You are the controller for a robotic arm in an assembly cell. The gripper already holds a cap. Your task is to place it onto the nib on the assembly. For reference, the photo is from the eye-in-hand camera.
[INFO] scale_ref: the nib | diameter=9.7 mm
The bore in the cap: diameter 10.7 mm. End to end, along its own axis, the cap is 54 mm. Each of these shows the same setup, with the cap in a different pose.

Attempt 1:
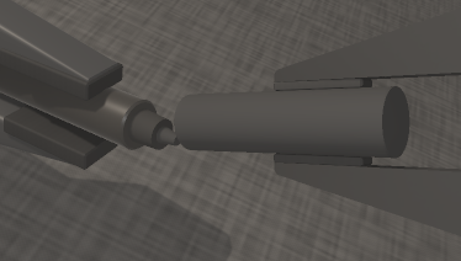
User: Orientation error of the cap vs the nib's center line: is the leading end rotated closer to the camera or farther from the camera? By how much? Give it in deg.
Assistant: 6° farther
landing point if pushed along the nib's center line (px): (180,117)

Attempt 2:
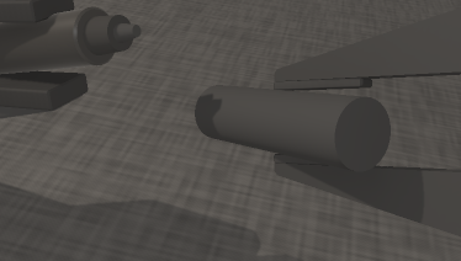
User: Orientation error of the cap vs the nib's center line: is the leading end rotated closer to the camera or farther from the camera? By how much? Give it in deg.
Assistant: 22° farther
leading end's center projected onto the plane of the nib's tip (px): (209,112)
